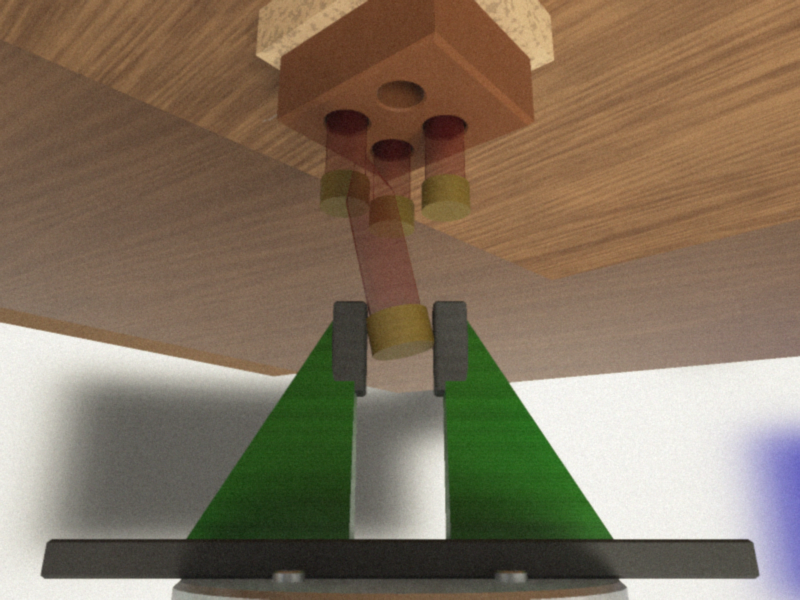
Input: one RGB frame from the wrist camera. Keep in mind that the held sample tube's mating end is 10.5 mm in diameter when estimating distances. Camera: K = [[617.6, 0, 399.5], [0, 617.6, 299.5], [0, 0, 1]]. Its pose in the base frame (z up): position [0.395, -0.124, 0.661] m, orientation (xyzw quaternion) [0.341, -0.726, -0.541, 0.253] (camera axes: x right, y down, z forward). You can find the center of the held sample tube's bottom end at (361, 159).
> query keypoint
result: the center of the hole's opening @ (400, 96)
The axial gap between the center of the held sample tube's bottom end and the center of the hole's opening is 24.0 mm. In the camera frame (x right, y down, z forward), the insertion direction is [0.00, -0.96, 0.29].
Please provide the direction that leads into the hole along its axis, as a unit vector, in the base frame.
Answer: [0.00, 0.00, -1.00]
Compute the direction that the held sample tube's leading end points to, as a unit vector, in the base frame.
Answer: [0.12, 0.18, -0.98]
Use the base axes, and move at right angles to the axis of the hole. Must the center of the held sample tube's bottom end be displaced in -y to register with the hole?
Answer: no
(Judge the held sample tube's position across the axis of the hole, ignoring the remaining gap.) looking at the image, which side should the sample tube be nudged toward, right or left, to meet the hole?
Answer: right
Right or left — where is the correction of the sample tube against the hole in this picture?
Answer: Right
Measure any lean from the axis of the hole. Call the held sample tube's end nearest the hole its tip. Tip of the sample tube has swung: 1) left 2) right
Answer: 1
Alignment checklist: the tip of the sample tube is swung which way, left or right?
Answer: left
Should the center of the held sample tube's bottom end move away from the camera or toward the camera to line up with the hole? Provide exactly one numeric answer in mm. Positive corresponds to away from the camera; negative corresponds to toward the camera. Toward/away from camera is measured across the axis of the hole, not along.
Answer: 11.7
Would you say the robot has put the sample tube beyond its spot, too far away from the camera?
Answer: No
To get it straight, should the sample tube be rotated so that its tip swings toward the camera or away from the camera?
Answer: Toward the camera
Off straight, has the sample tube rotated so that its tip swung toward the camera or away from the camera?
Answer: Away from the camera
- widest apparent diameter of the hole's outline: 47 px
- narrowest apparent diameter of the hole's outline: 28 px
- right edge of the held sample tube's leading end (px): (367, 158)
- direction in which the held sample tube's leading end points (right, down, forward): [-0.21, -0.93, 0.30]
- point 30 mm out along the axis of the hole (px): (400, 208)
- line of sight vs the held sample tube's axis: 59.2°
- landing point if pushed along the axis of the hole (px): (363, 65)
